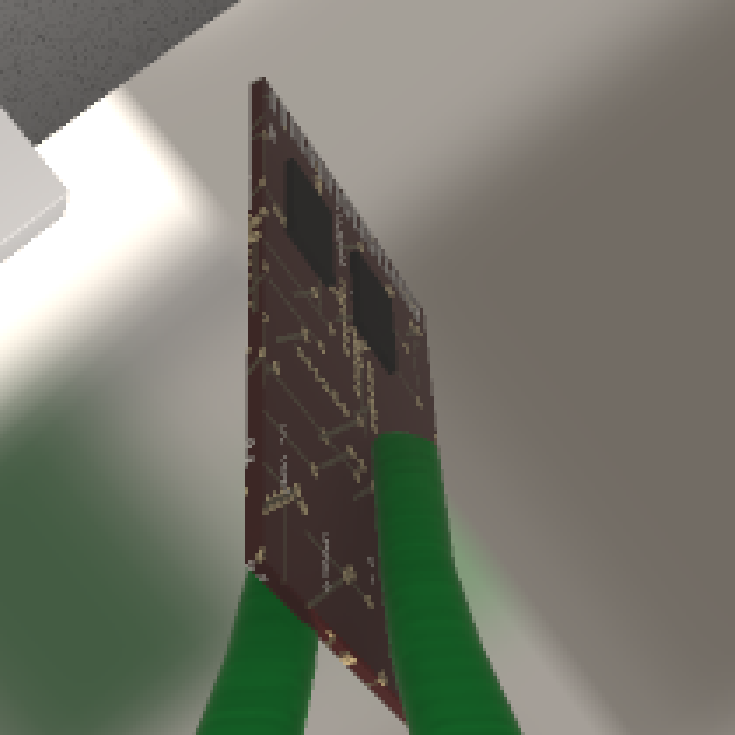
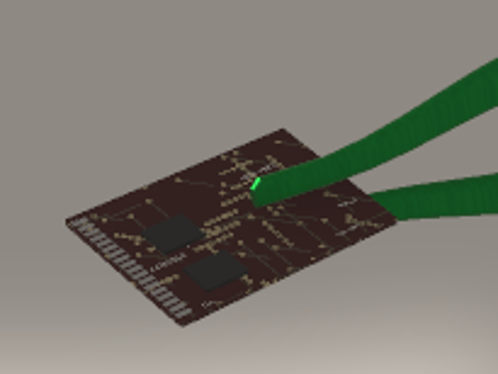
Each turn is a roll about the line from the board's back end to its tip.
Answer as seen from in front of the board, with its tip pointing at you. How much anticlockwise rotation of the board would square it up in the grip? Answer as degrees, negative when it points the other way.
25.2
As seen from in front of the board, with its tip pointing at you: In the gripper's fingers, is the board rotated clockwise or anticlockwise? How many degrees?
25.2° clockwise
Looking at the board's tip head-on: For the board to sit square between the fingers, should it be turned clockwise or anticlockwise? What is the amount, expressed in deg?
25.2° anticlockwise
